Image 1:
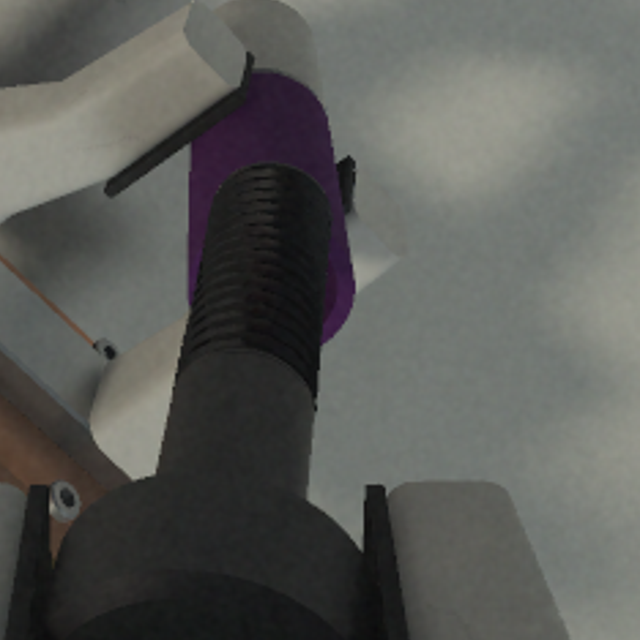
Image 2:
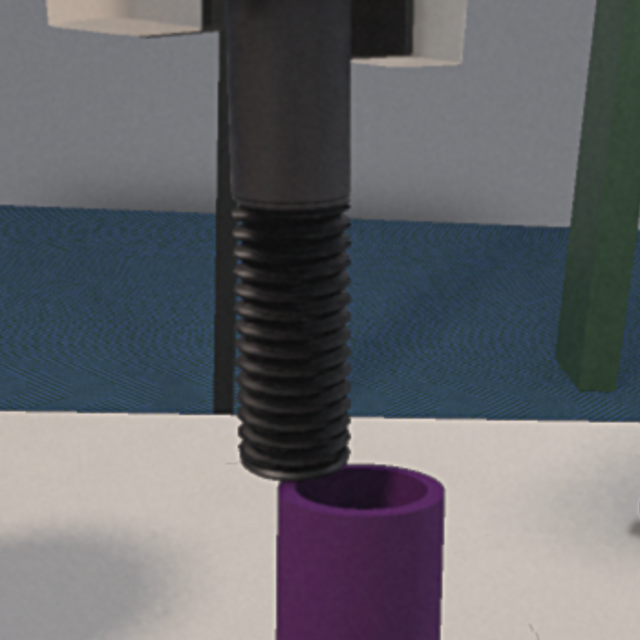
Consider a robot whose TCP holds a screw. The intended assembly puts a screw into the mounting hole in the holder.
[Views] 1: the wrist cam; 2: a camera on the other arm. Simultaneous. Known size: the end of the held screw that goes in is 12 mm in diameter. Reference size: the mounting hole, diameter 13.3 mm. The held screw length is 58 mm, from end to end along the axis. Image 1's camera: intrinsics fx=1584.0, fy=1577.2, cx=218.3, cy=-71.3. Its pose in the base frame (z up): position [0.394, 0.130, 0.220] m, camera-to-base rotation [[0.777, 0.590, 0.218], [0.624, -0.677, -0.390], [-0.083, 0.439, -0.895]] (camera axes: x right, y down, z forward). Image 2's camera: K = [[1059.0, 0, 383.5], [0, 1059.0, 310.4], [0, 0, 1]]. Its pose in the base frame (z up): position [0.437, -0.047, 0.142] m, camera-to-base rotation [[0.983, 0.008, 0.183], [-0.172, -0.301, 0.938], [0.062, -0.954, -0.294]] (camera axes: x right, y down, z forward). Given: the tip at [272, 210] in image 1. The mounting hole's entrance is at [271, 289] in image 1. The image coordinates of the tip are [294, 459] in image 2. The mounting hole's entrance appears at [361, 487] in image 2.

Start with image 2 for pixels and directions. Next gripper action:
Tilt the screw's tail end 9° farther from the camera, pivoting on its tip. Shift the screw 7 mm right and 6 mm closer to the camera. Then guide it straight in.

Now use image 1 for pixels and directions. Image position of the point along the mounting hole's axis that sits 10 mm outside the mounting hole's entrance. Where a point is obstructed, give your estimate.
[275, 346]

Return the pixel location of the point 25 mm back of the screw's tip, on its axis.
[246, 380]

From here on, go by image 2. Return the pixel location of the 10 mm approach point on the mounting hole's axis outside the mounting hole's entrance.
[363, 389]

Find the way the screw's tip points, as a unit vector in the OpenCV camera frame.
[-0.01, 0.96, 0.29]

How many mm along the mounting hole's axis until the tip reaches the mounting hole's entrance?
1 mm

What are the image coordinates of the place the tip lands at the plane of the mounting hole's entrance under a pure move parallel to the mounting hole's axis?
[294, 468]

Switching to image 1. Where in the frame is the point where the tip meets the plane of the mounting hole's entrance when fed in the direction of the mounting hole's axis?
[271, 205]
